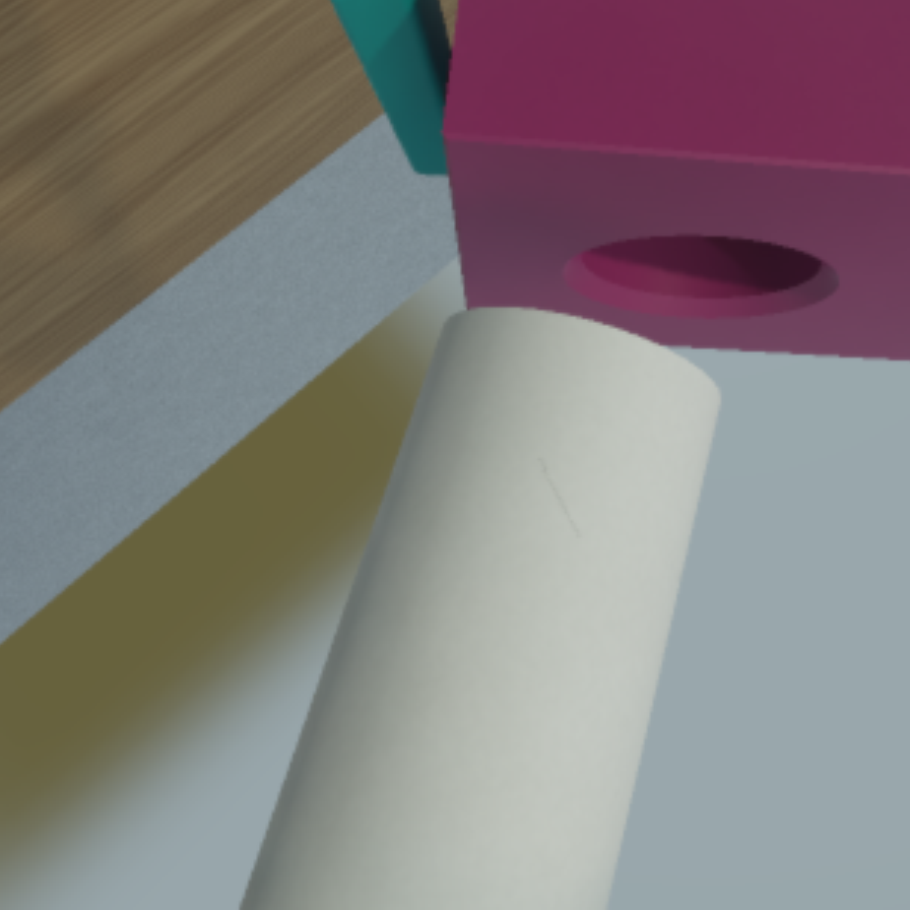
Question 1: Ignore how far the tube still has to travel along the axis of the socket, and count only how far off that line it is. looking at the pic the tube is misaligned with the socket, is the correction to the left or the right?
to the right
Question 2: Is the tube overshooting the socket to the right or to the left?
left
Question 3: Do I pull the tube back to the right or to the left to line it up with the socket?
right
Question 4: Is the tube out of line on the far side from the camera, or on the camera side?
On the camera side, 19 mm.
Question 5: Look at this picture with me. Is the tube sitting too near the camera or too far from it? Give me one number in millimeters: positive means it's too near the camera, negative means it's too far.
+19 mm
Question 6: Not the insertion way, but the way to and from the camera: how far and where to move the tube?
19 mm farther from the camera
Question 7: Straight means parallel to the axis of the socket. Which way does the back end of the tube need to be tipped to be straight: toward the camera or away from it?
The back end needs to be tipped away from the camera.
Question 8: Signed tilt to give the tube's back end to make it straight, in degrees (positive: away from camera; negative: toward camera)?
+5°
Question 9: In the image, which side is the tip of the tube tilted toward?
Right
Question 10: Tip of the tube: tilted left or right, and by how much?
Right by 11°
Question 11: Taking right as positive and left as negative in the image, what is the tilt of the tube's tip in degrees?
11°
